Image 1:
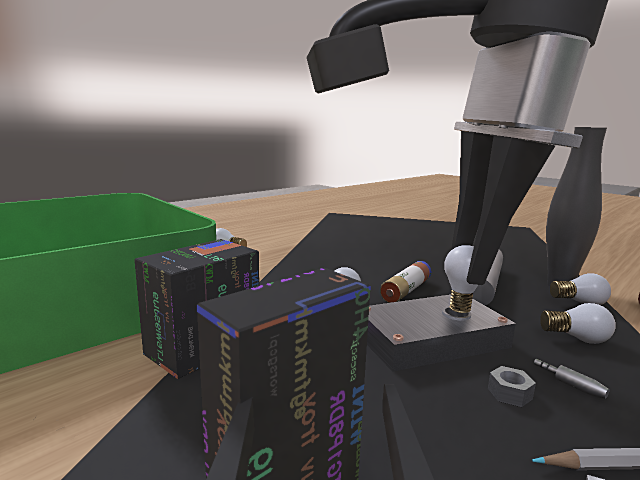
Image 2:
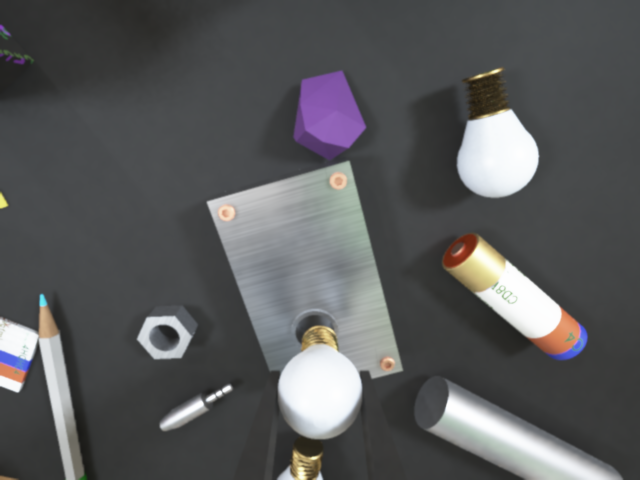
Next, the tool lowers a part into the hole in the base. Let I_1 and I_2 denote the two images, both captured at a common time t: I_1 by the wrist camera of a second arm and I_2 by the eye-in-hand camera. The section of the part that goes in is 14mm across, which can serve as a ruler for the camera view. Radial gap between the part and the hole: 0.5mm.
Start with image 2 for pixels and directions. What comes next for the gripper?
Shift the part 2 mm left and 3 mm closer to the camera. Then push it straight in.
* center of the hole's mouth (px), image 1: [456, 311]
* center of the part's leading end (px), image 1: [460, 308]
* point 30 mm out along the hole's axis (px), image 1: [462, 268]
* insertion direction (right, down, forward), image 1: [-0.03, 0.96, 0.27]
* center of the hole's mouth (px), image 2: [314, 332]
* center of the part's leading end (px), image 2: [319, 340]
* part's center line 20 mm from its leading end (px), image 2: [319, 372]
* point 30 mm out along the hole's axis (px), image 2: [316, 381]
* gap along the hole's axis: 1 mm
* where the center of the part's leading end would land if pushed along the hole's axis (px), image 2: [319, 339]
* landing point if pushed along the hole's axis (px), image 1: [459, 310]
